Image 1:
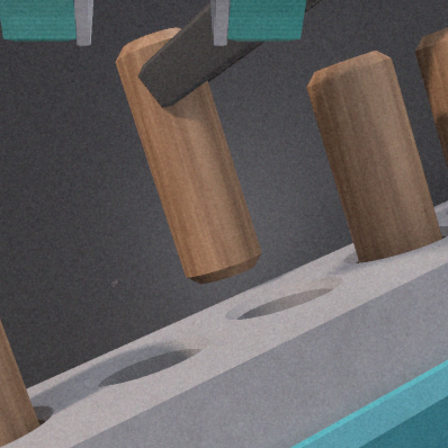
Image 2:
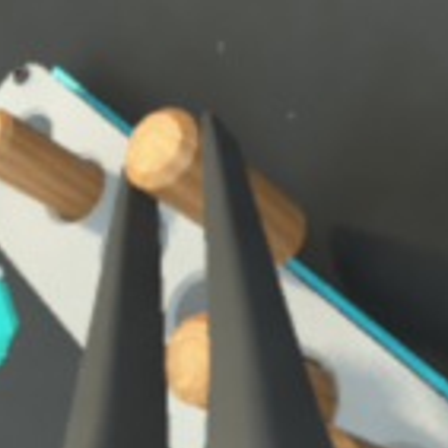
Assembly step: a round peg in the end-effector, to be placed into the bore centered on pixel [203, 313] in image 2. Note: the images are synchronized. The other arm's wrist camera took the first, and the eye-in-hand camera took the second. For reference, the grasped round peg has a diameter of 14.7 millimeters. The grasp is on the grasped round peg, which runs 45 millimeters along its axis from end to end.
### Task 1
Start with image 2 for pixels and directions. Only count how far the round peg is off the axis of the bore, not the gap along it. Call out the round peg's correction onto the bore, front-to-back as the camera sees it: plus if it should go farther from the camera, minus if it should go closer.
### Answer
+8.6 mm

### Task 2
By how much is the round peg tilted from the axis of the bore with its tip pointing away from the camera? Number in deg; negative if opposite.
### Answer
1

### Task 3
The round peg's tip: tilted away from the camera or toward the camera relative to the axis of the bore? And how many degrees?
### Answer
away, 1 degree

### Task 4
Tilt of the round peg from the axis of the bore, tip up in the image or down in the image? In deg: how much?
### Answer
down, 1 degree

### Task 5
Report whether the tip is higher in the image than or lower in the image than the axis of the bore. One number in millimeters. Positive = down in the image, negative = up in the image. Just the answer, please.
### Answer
-21.1

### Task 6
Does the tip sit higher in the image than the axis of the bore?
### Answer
yes
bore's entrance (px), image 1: (282, 298)
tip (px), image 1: (226, 274)
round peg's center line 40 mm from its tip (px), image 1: (158, 63)
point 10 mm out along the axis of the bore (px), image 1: (264, 239)
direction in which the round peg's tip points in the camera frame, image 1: [0.32, 0.94, 0.14]
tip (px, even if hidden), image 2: (276, 234)
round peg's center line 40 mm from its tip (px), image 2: (168, 154)
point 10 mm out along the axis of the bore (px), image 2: (176, 299)
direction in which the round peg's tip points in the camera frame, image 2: [0.55, 0.47, 0.69]
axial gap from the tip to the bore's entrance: 3.4 mm
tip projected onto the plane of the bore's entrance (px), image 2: (284, 240)
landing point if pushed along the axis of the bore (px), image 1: (232, 292)

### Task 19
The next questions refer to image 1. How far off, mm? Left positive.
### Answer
7.9 mm

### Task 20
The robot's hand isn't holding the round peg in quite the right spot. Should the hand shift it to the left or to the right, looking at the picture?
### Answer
It should shift it to the right.
